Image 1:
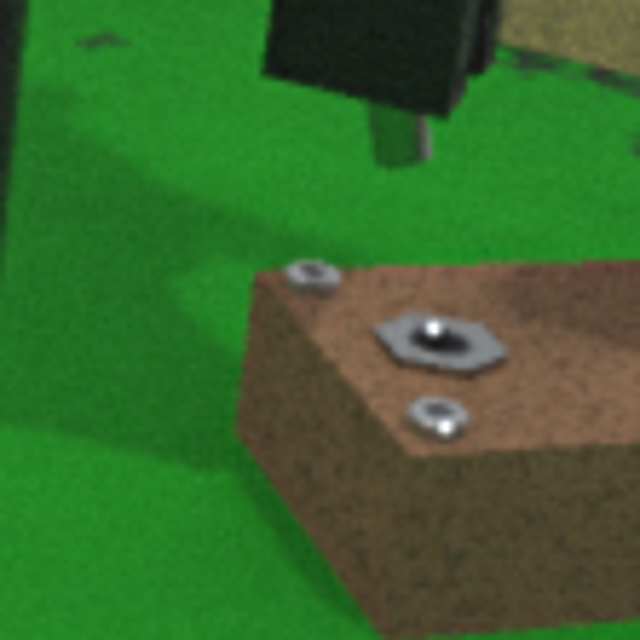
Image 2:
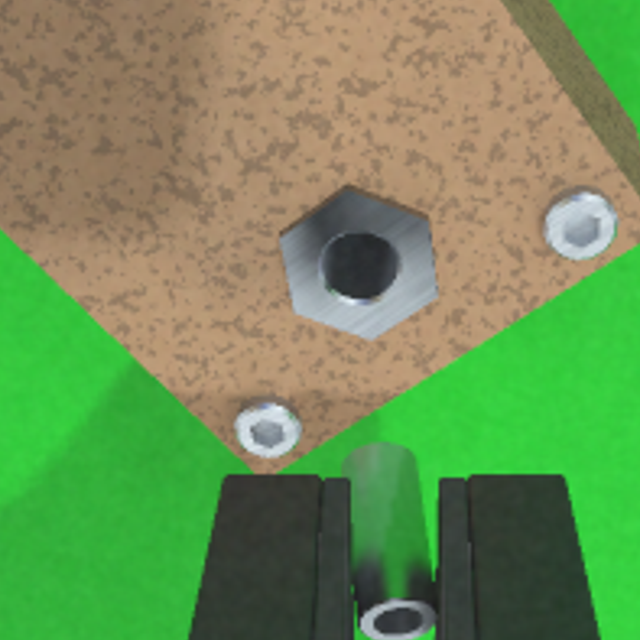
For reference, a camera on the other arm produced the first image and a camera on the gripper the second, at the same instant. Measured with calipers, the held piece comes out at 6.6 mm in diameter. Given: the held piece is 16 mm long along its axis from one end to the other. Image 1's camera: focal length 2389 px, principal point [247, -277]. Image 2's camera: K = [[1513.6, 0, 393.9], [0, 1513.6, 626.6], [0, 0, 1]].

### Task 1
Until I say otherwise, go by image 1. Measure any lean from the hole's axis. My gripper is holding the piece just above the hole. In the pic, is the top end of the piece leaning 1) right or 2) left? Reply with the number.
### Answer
2
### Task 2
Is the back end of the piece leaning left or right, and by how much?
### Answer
Left, 15°
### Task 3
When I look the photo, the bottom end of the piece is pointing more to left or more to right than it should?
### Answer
right
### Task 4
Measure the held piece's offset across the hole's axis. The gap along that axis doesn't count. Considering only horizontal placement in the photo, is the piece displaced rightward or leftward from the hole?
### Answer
It's displaced leftward.
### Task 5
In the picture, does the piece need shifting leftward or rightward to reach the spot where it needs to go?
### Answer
It needs shifting rightward.
